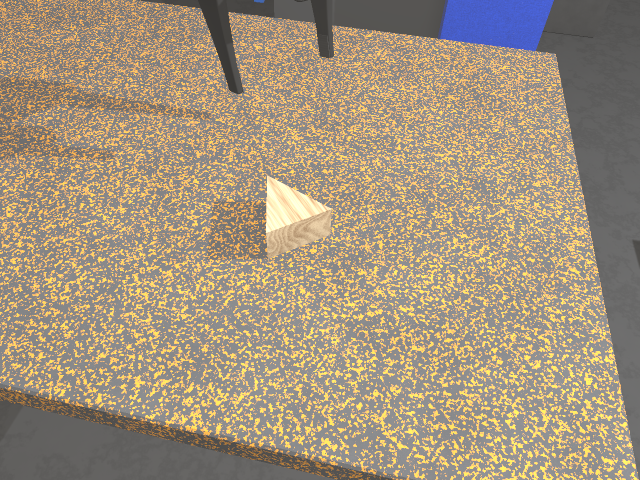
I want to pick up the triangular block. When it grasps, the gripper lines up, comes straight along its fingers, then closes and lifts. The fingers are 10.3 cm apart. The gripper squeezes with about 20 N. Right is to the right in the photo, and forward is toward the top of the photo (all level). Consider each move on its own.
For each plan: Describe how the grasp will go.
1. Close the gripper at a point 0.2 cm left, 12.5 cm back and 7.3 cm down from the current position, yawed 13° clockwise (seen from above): It's held firmly, and lifts cleanly.
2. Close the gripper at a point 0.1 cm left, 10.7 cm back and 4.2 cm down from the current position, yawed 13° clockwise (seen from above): The fingers miss it, and close on air.
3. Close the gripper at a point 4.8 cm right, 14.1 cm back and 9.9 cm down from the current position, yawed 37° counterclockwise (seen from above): A finger hits the table on the way in.
